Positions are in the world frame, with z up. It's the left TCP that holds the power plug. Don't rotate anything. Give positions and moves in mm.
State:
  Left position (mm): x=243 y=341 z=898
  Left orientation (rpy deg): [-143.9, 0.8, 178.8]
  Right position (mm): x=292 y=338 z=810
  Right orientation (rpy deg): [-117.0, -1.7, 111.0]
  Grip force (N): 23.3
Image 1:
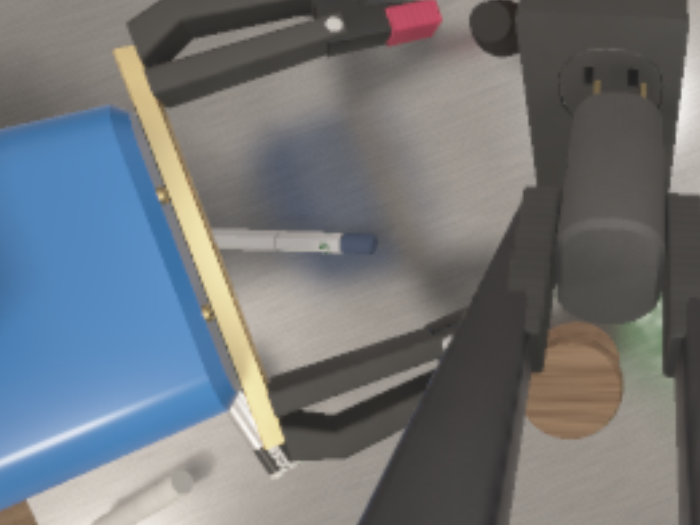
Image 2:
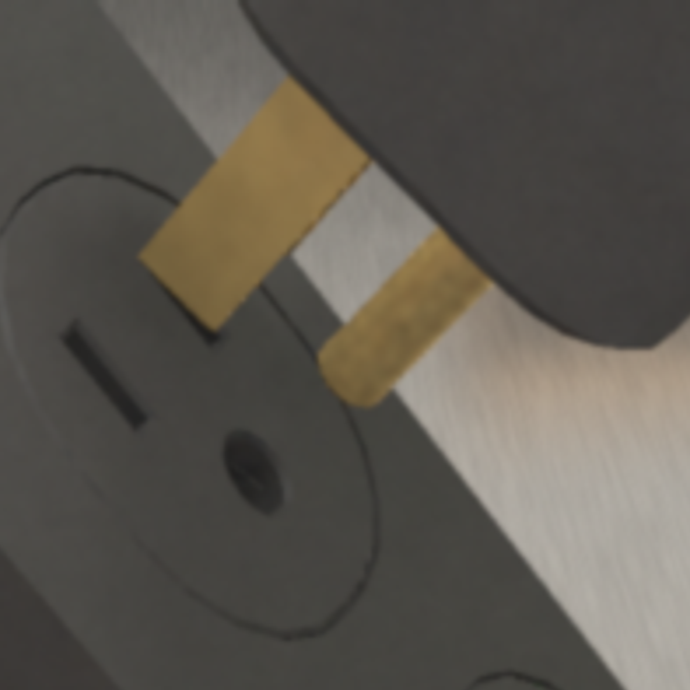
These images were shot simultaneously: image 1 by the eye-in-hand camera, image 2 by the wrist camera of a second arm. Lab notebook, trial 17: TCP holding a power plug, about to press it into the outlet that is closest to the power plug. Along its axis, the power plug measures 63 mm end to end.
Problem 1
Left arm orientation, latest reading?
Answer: [-143.9, 0.8, 178.8]
